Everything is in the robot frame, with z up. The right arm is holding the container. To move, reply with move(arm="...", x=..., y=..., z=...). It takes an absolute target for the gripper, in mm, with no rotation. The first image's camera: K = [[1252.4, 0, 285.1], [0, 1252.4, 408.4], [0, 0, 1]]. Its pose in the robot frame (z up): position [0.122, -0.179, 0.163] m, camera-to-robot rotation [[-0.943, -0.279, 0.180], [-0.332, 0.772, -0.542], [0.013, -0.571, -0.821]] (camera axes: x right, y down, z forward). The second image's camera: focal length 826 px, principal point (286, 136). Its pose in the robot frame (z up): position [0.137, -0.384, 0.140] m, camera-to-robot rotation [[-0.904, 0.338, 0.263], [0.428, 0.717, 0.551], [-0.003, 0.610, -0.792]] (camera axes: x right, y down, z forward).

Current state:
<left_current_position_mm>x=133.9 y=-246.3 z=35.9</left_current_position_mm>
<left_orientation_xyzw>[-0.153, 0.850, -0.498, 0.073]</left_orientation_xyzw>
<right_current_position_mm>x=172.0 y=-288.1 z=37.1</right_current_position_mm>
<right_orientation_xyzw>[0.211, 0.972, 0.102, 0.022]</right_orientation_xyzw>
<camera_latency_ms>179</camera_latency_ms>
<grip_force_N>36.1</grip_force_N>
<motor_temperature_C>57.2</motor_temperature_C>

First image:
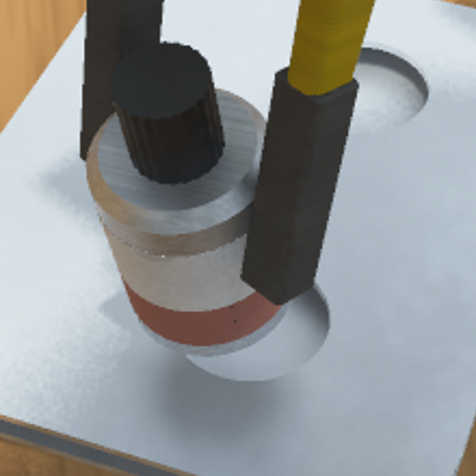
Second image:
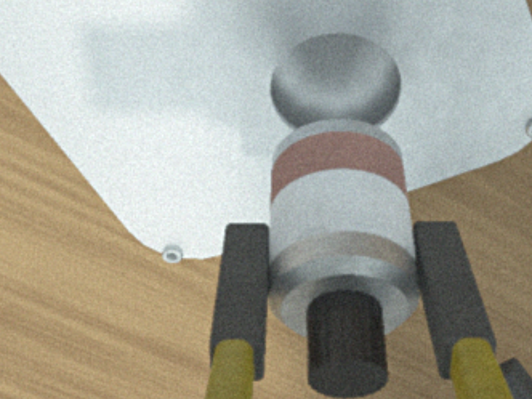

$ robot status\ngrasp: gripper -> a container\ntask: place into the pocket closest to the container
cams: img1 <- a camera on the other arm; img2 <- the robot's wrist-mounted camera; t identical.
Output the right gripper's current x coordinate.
172.0 mm
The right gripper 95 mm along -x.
move(arm="right", x=77.0, y=-288.1, z=37.1)
